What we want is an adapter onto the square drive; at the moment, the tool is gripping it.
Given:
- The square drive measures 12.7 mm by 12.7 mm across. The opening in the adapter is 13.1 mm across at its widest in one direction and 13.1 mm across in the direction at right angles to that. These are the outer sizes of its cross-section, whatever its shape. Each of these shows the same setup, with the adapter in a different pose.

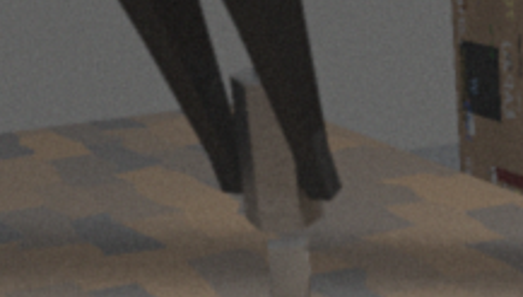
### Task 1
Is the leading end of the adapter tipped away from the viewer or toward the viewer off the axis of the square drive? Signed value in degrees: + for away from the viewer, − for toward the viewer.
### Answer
8
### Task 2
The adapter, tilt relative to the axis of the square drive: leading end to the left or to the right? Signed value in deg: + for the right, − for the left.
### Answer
1
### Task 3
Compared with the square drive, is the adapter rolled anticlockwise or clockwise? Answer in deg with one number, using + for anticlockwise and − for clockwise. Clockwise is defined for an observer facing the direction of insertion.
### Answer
-6
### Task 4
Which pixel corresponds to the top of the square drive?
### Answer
(287, 242)
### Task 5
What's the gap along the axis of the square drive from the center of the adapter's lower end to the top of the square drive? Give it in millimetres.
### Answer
6.2 mm

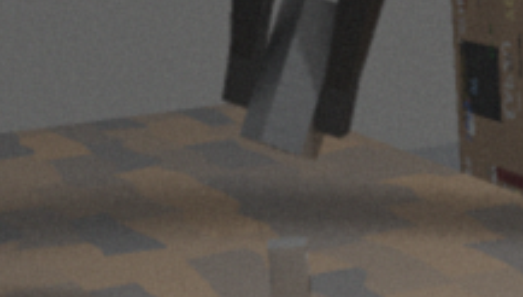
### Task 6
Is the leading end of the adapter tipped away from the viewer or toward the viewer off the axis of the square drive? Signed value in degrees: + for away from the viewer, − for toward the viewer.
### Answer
-12
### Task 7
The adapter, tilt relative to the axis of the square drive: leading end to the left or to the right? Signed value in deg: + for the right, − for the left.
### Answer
-23
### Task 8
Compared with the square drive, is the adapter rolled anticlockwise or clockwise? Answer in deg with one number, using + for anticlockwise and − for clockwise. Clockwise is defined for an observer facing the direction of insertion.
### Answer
4
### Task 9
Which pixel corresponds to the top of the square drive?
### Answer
(287, 242)
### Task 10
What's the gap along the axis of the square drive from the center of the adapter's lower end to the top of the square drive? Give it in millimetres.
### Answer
29.4 mm

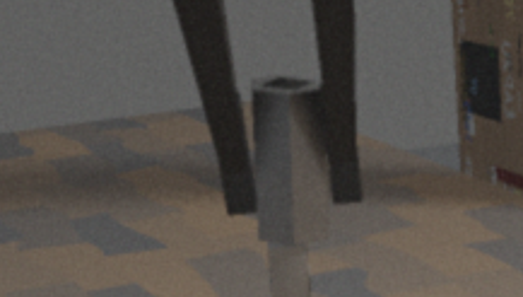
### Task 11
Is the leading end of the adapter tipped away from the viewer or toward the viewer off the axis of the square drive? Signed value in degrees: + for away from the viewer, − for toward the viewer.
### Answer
5
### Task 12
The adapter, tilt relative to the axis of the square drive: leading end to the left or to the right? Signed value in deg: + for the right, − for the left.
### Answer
-3
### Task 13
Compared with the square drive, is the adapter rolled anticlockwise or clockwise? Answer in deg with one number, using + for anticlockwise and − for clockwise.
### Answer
-27
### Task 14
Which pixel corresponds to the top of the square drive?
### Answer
(287, 242)
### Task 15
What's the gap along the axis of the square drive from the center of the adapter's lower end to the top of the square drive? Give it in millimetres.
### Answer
3.0 mm

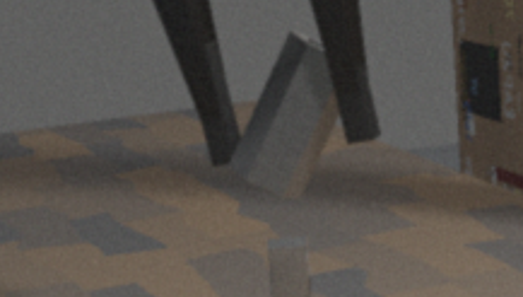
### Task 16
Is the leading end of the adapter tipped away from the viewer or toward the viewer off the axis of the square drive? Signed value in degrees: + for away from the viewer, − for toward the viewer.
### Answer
0
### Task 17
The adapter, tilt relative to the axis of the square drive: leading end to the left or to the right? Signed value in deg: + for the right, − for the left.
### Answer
-30
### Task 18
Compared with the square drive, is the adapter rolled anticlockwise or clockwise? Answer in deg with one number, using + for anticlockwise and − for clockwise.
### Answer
2
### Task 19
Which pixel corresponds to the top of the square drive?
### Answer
(287, 242)
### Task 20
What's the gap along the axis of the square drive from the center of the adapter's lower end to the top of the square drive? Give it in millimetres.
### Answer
15.7 mm
